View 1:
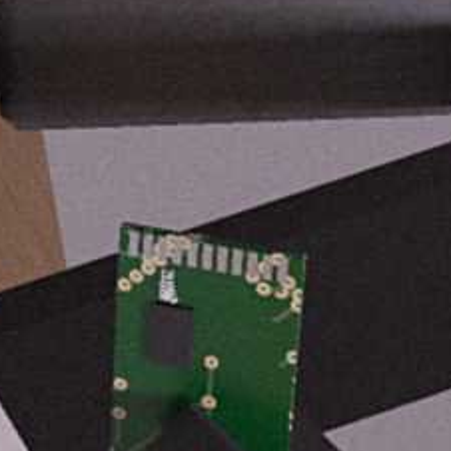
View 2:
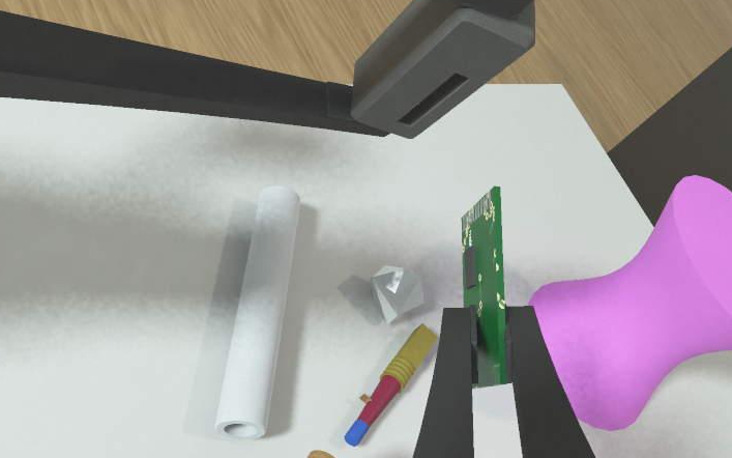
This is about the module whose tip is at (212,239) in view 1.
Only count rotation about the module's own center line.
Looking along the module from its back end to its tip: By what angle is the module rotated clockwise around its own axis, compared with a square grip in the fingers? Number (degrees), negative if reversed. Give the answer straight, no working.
17.0
